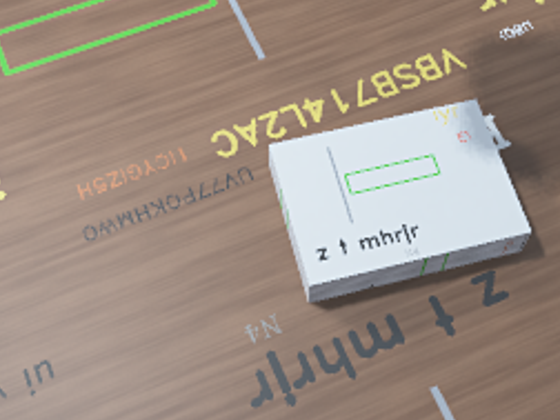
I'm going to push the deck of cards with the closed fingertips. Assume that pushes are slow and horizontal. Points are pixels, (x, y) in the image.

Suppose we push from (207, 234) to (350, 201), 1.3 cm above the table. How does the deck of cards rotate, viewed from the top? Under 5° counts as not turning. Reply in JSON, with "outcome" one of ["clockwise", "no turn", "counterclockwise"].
{"outcome": "no turn"}
